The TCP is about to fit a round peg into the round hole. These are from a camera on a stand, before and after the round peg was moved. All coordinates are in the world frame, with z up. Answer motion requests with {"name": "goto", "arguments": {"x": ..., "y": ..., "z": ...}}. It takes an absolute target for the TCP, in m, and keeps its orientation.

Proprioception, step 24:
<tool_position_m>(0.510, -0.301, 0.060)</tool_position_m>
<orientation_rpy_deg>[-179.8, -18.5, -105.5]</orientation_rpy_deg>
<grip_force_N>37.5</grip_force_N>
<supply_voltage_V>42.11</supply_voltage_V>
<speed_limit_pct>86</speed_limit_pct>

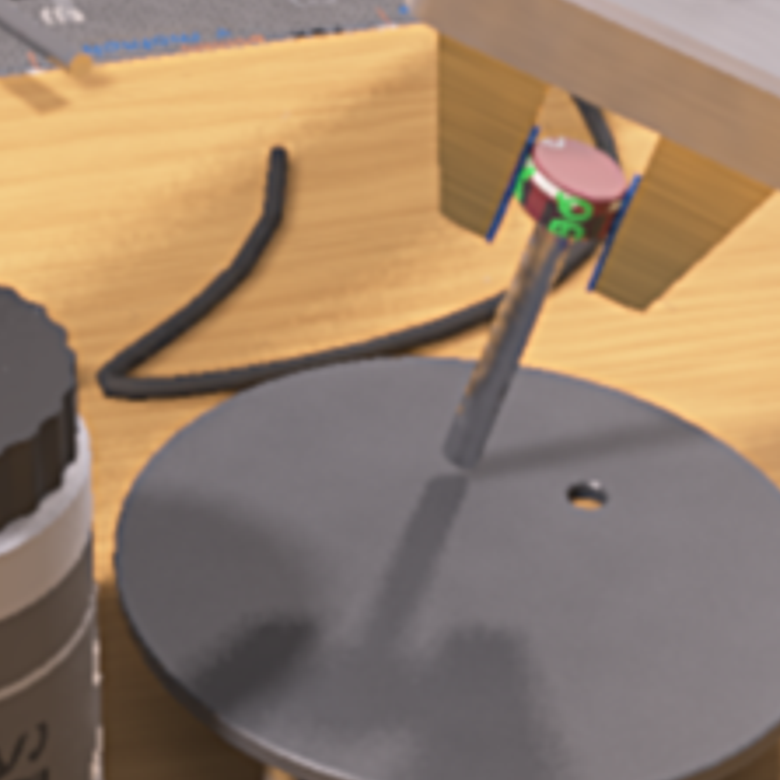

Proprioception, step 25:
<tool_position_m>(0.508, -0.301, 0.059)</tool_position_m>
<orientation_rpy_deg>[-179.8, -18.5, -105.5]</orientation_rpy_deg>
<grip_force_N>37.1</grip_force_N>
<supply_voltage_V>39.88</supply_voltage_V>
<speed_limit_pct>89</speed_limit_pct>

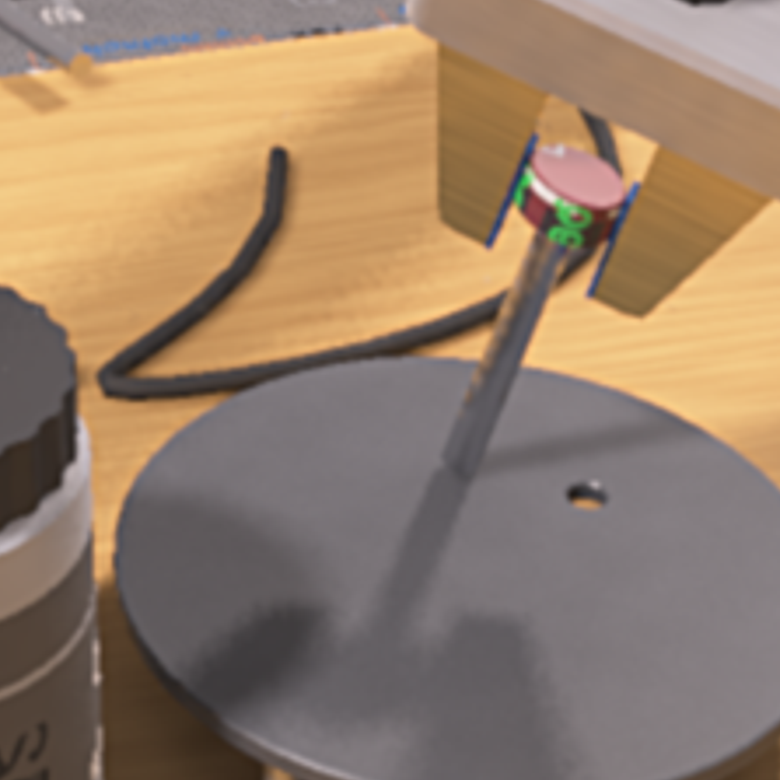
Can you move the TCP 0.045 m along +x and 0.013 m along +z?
{"name": "goto", "arguments": {"x": 0.553, "y": -0.301, "z": 0.072}}
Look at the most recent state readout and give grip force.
37.1 N
